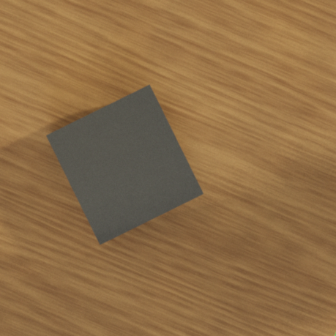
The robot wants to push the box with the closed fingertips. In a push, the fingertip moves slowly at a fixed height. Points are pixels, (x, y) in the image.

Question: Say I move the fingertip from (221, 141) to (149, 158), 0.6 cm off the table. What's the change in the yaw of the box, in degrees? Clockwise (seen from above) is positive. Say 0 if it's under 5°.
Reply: 0

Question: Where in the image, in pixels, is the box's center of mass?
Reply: (124, 165)
